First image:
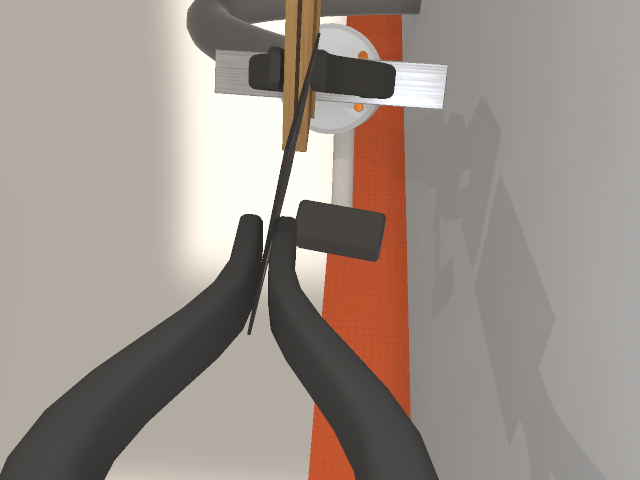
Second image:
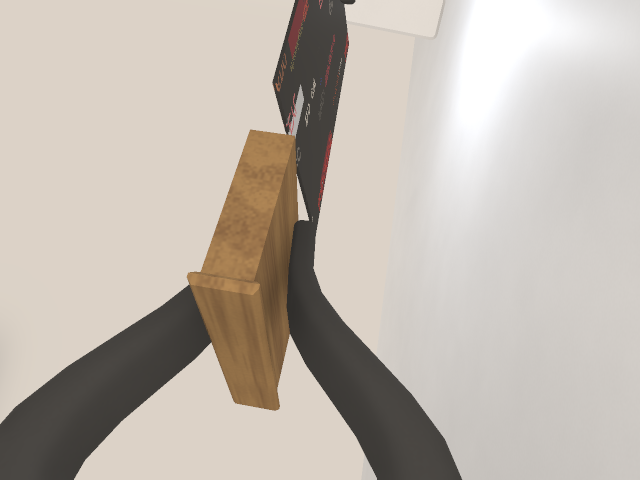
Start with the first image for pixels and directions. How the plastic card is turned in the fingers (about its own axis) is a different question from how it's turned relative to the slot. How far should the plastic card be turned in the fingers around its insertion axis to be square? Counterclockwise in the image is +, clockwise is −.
9°
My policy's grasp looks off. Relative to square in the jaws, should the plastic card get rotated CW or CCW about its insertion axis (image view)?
CCW
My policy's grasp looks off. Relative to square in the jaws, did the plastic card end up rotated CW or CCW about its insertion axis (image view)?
CW
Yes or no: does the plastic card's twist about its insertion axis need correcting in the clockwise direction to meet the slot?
No
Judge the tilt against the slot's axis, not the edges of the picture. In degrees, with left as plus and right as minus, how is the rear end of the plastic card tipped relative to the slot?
+2°
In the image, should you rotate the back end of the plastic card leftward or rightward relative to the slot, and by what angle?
Rightward, 2°
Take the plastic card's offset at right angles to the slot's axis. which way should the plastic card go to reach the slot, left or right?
left
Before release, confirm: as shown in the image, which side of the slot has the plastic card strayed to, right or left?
Right
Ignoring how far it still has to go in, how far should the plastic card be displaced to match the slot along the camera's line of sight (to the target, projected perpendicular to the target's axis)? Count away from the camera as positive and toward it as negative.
-10 mm
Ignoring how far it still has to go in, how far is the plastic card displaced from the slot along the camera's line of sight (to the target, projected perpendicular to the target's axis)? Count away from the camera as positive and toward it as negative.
+10 mm
